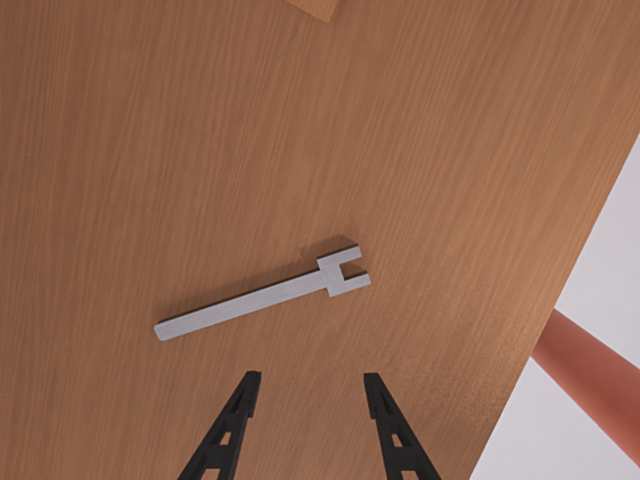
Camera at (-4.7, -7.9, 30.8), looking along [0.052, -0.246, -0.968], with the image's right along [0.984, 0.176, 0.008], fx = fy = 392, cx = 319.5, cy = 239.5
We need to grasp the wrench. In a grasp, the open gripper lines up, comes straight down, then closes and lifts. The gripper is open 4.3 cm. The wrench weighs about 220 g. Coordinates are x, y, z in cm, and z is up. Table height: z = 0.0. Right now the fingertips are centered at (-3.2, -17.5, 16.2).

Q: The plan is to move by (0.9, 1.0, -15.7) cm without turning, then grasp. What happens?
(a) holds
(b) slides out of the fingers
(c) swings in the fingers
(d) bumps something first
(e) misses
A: d

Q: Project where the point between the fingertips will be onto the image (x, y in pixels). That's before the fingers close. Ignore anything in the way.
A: (327, 251)

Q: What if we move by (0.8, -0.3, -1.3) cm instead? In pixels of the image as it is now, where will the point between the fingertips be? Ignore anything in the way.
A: (328, 366)

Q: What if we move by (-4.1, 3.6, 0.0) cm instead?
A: (224, 280)

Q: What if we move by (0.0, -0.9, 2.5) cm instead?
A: (307, 436)

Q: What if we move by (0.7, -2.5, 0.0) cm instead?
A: (318, 427)

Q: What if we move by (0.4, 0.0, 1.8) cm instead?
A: (321, 404)

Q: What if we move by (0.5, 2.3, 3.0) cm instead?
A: (337, 371)

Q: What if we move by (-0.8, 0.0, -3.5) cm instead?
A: (297, 332)

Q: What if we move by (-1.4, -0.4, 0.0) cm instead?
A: (277, 378)
